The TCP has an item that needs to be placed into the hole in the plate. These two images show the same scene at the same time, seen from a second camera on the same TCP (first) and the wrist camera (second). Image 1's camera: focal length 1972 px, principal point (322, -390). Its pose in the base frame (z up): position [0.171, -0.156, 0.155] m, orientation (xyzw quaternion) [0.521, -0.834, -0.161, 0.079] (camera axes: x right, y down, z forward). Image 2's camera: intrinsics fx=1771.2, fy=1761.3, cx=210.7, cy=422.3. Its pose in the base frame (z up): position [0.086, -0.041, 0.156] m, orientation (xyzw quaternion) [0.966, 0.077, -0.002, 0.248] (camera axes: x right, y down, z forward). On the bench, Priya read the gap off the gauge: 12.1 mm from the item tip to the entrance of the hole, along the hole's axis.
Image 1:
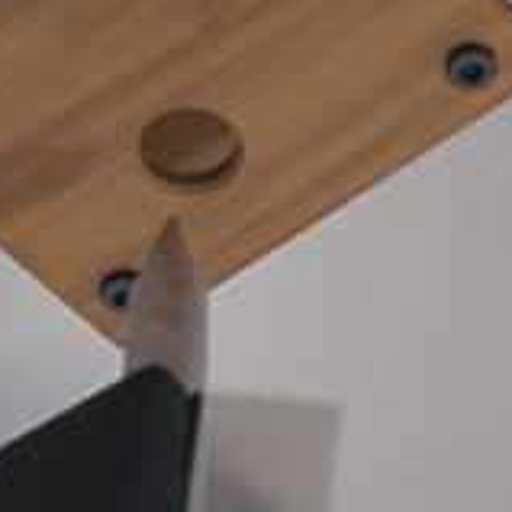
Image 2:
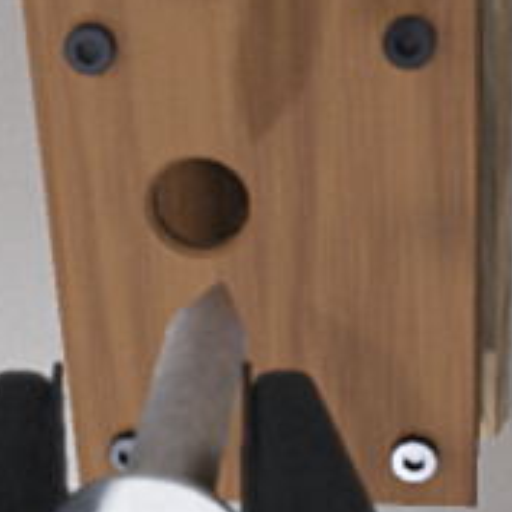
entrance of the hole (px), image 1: (187, 151)
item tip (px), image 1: (172, 219)
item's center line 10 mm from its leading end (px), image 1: (168, 312)
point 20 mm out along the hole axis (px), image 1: (180, 333)
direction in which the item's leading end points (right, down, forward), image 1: [-0.04, -0.39, 0.92]
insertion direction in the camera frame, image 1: [-0.03, -0.43, 0.90]
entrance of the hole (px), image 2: (200, 206)
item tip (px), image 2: (221, 285)
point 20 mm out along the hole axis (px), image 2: (157, 307)
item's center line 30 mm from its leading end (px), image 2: (167, 493)
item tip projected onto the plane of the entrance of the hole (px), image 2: (242, 226)
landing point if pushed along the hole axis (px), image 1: (177, 116)
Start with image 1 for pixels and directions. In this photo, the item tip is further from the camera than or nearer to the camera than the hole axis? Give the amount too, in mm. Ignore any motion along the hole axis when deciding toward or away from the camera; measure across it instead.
nearer, 3.8 mm
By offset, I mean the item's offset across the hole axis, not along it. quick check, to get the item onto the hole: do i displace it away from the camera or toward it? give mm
away from the camera, 3.8 mm
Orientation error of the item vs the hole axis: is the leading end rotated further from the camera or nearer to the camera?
further
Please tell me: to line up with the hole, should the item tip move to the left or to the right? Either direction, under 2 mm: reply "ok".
ok
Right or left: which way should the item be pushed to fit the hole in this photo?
It should be pushed to the right.
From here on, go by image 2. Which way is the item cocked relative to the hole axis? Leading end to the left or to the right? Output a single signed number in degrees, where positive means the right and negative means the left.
-2
